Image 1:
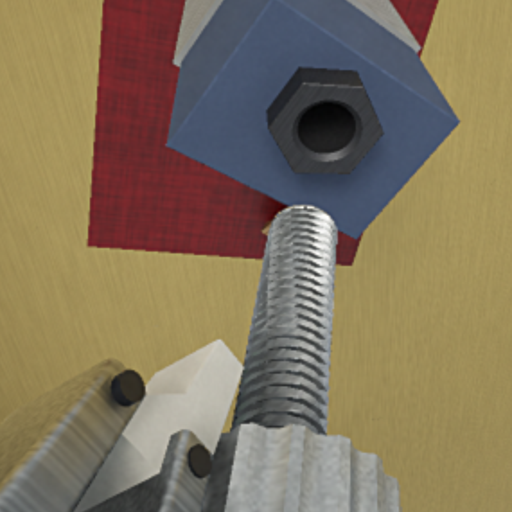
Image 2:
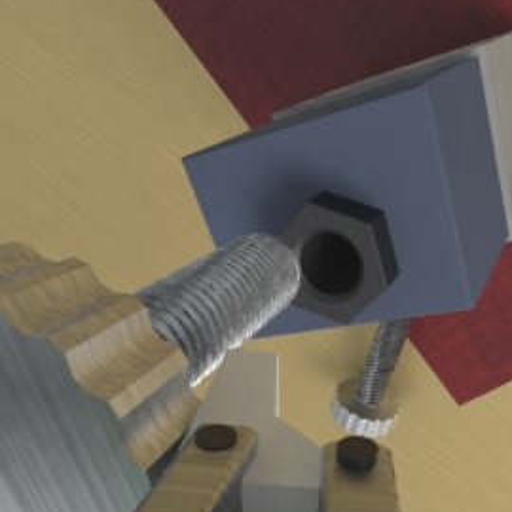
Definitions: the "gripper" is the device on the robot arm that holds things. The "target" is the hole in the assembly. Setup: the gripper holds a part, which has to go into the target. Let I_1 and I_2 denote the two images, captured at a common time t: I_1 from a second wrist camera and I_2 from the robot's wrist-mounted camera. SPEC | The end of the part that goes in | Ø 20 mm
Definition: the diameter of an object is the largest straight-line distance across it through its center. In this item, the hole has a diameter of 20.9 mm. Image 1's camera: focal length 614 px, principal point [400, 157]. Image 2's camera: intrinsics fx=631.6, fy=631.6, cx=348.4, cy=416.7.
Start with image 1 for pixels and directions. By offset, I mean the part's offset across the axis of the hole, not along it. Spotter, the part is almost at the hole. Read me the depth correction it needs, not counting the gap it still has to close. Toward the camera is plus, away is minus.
+6.0 mm

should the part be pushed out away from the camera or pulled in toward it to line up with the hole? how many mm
pulled in toward the camera, 6.0 mm

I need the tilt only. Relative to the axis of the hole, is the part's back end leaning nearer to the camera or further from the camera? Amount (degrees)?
2° nearer

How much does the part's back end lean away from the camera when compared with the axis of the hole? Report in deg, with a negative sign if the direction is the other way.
-2

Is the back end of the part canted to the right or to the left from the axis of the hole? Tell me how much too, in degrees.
9° left

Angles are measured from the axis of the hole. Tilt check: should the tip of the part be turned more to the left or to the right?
left

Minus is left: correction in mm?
13.8 mm

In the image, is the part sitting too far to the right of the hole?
No
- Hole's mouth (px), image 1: [327, 131]
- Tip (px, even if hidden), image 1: [303, 230]
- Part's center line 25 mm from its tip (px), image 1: [296, 289]
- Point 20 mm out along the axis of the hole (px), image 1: [335, 161]
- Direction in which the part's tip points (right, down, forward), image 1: [-0.06, -0.52, 0.85]
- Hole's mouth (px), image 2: [327, 266]
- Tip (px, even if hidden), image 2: [264, 272]
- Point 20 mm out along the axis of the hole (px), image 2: [301, 290]
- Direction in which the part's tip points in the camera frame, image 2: [0.24, -0.45, 0.86]
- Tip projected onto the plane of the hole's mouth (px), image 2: [329, 219]
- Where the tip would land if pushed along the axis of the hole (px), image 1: [291, 153]
